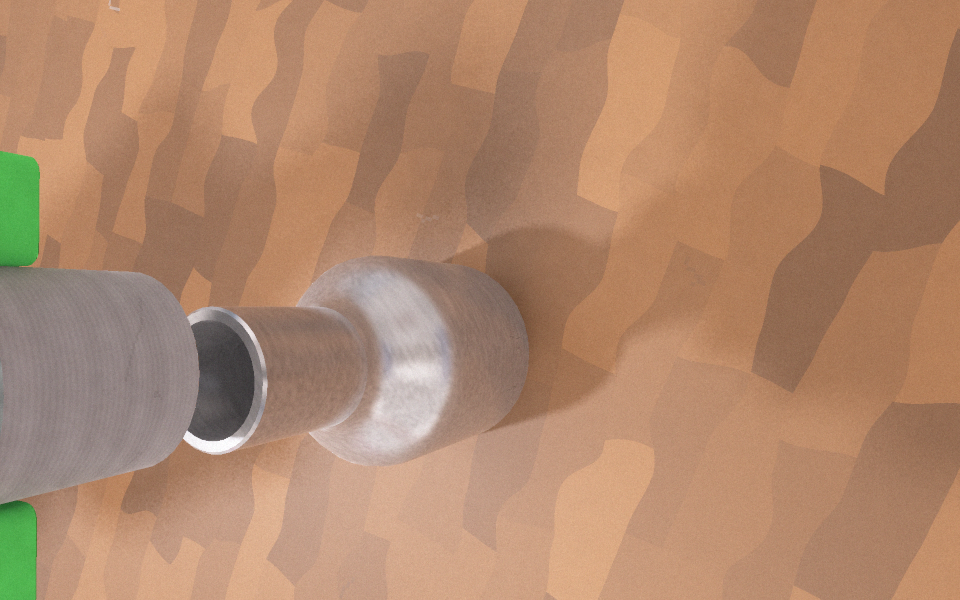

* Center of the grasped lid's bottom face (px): [131, 369]
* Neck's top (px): [209, 380]
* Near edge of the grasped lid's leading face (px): [200, 361]
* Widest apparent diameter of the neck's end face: 148 px
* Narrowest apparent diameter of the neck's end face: 106 px
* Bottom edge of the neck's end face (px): [215, 455]
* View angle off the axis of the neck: 49°
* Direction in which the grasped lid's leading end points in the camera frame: [0.44, 0.00, 0.90]
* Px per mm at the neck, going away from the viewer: 6.2
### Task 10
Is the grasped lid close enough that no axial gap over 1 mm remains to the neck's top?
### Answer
No
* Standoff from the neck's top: 8 mm
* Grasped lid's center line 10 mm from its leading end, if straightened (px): [32, 379]
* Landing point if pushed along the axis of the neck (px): [195, 363]
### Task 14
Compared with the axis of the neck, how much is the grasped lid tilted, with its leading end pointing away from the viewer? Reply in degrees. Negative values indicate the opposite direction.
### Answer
0
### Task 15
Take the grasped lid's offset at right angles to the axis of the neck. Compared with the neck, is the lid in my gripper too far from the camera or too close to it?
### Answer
It's too far from the camera.
